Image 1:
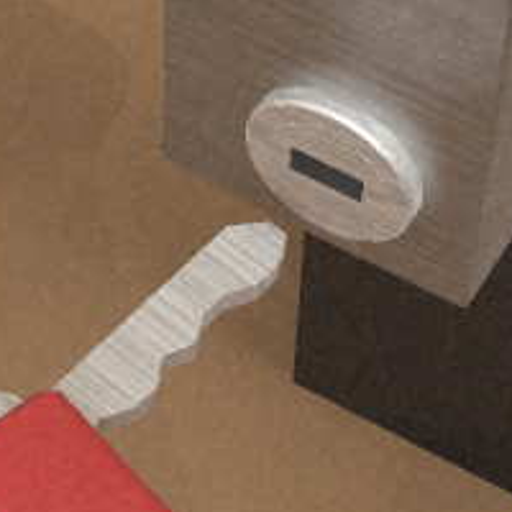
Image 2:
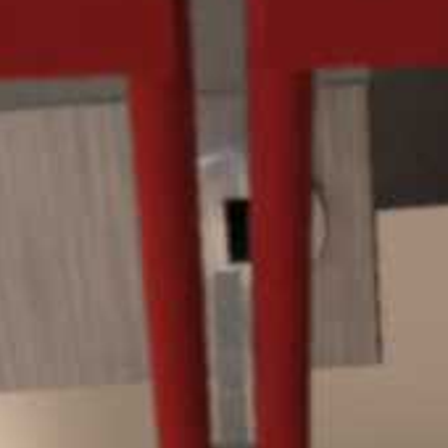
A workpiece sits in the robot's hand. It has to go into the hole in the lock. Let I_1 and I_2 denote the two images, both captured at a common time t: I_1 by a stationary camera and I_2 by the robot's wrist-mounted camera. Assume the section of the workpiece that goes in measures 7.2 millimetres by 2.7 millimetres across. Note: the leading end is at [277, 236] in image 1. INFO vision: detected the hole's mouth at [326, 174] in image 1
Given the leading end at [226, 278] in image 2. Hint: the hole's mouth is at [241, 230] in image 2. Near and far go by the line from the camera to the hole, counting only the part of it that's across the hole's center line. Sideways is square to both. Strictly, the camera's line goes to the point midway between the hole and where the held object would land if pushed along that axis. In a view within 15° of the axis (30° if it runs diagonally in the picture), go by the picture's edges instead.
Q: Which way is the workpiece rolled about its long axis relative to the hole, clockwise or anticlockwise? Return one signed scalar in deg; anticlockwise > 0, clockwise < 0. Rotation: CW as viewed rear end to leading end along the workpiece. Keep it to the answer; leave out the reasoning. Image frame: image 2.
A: -3

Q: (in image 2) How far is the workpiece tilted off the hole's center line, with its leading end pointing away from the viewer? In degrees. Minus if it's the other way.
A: -10

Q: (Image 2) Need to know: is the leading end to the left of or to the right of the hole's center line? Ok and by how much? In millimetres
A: Left, 2 mm
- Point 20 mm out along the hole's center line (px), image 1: [218, 322]
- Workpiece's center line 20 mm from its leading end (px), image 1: [133, 371]
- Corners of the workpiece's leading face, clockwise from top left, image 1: [269, 221], [286, 234], [284, 250], [267, 237]
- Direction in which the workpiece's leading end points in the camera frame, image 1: [0.65, -0.61, 0.45]
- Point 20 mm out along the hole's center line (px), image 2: [246, 333]
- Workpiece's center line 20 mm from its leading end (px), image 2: [232, 417]
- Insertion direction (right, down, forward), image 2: [-0.03, -0.58, 0.81]
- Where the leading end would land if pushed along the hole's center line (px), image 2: [225, 230]
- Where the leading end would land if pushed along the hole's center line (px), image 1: [329, 164]
